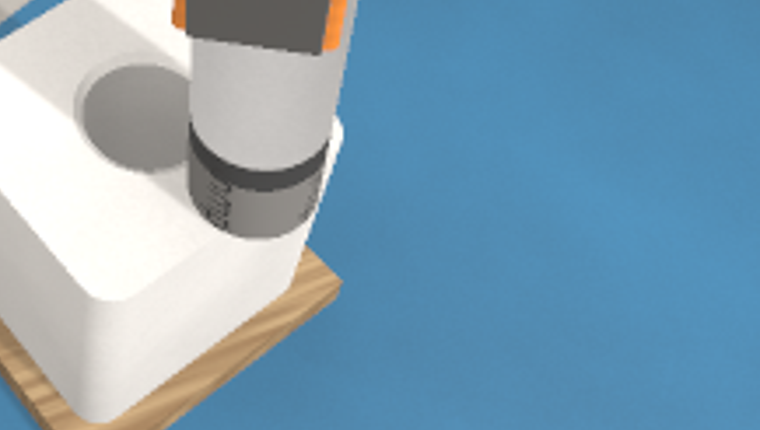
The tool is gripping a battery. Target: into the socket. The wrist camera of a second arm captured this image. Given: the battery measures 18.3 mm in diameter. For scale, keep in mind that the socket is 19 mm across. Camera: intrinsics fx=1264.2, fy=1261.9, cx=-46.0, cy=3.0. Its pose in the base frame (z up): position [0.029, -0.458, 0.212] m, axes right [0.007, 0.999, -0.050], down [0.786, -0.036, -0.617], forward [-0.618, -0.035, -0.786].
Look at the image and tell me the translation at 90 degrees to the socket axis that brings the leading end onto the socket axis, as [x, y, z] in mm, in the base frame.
[-13.3, -13.6, 0.0]

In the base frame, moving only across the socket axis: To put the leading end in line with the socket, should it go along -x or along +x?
-x

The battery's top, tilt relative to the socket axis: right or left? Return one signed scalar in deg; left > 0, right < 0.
4

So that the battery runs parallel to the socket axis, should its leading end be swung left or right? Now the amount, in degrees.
4° left

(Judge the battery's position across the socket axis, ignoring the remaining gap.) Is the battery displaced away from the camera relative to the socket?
No

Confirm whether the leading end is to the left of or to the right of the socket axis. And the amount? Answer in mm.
17 mm right
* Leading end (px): (252, 182)
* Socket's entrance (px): (146, 110)
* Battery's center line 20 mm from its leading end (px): (261, 105)
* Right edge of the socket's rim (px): (210, 123)
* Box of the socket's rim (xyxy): [82, 58, 210, 165]
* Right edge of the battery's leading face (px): (319, 194)
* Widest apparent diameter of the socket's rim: 129 px
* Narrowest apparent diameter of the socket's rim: 105 px
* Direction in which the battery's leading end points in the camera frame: [0.13, 0.61, 0.78]

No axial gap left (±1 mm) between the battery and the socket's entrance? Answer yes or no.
Yes
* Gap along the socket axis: 1 mm
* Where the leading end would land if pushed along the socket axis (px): (251, 185)
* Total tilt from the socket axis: 4°
